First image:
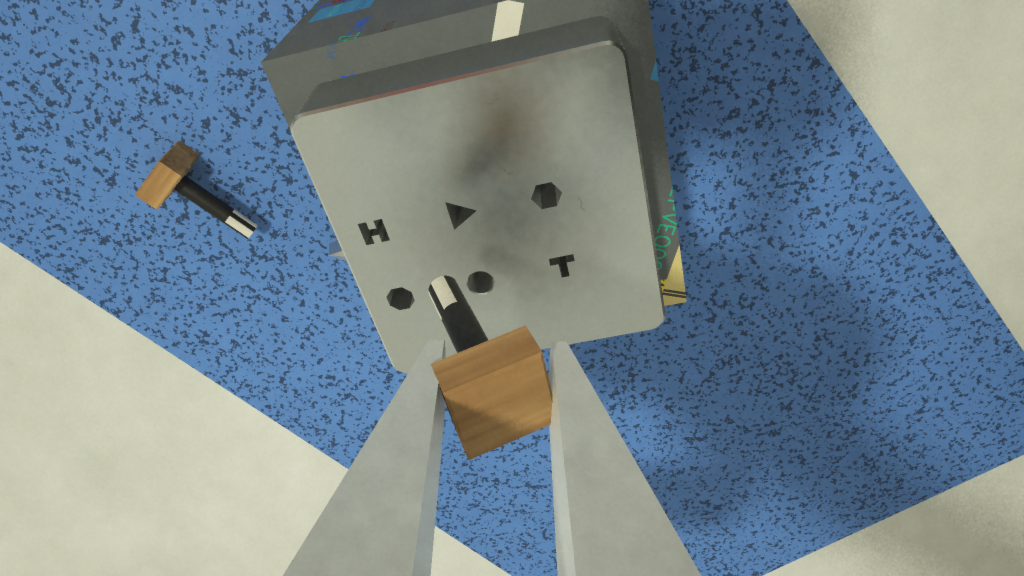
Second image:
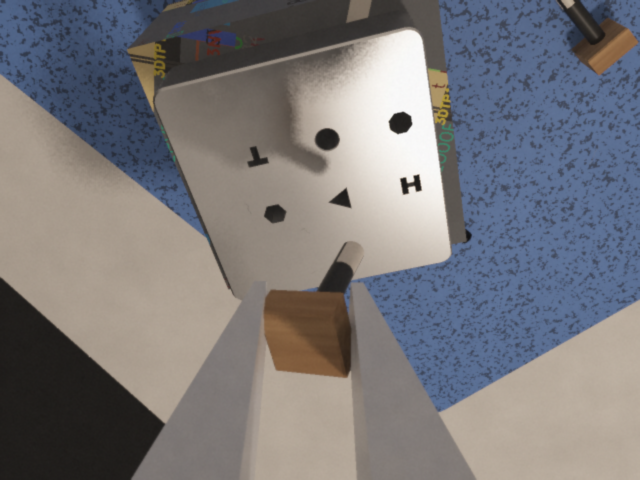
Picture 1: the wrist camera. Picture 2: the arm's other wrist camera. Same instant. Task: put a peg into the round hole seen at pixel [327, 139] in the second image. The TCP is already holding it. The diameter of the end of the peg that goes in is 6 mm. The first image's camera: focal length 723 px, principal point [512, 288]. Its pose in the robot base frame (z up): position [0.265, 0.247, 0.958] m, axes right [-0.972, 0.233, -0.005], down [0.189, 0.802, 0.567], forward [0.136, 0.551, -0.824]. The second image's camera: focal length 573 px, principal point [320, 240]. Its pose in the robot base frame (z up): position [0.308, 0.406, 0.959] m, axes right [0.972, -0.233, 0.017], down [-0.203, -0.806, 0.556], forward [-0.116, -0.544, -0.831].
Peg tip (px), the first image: [443, 288]
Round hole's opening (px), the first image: [480, 283]
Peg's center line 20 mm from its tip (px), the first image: [474, 348]
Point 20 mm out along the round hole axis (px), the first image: [477, 333]
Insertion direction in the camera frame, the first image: [0.01, -0.57, 0.82]
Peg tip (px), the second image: [352, 251]
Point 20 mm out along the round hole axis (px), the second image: [329, 172]
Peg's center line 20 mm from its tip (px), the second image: [327, 298]
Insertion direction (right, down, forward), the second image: [-0.02, -0.56, 0.83]
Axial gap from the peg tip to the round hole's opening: 2.8 cm
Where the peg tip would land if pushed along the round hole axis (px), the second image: [346, 196]
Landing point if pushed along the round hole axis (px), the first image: [453, 218]
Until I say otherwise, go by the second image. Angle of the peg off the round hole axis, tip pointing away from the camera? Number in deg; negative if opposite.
2
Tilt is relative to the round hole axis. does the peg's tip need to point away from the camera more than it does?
no
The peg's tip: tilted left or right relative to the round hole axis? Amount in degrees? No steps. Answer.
20° right
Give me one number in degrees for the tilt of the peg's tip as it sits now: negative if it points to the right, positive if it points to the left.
-20°
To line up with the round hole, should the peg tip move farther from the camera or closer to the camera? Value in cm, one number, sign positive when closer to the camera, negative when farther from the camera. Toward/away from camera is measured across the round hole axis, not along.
1.8
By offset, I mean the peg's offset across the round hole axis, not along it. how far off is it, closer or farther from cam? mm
farther, 18 mm
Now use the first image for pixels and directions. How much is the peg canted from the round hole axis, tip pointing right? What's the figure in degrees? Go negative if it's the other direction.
-20
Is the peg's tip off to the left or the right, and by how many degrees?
The left, 20°
